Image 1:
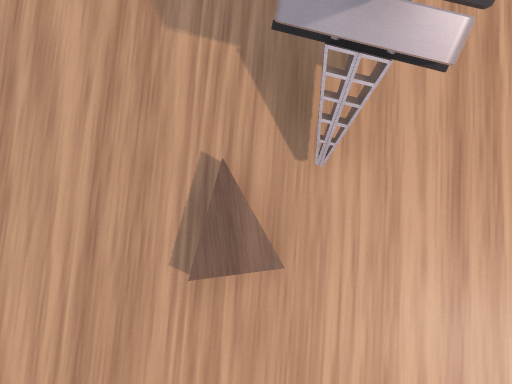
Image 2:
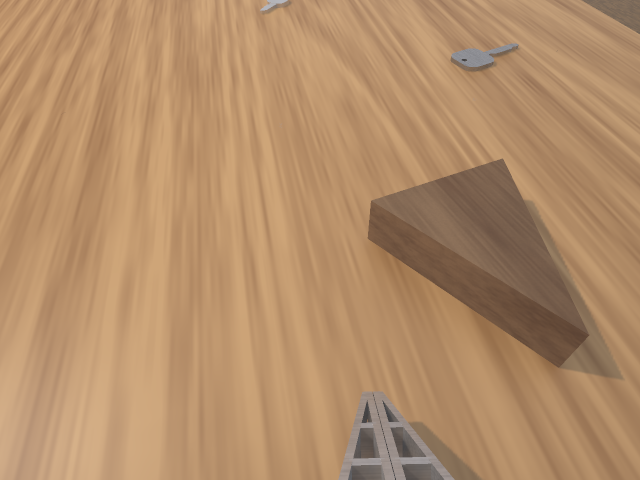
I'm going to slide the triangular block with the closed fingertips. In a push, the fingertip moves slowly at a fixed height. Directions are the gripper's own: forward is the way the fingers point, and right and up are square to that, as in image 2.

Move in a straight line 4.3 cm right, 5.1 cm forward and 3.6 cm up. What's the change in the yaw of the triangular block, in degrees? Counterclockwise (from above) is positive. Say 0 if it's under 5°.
0
